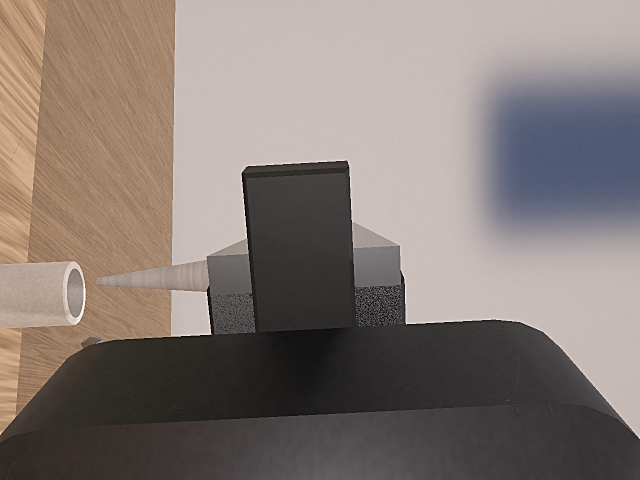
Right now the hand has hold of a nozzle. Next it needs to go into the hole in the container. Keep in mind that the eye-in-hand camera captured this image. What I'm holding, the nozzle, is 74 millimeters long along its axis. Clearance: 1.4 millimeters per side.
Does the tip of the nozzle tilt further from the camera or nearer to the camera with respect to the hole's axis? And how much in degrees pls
3° further
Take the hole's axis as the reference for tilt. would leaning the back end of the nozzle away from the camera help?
yes
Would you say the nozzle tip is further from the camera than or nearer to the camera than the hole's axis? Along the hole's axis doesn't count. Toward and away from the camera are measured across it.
Further
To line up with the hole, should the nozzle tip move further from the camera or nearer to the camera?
Nearer
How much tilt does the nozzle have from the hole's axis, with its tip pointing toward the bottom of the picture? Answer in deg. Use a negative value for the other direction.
1
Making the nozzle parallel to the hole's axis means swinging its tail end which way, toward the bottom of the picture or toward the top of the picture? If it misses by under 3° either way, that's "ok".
ok
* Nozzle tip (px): [97, 281]
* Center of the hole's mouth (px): [75, 293]
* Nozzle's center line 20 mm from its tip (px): [167, 278]
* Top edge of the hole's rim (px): [75, 268]
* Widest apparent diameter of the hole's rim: 49 px
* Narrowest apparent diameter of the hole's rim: 17 px
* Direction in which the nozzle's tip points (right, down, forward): [-1.00, 0.06, 0.01]
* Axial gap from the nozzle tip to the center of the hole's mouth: 5.1 mm
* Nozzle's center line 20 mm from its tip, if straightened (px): [168, 278]
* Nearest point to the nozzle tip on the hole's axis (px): [93, 292]
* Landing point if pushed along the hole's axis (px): [79, 282]
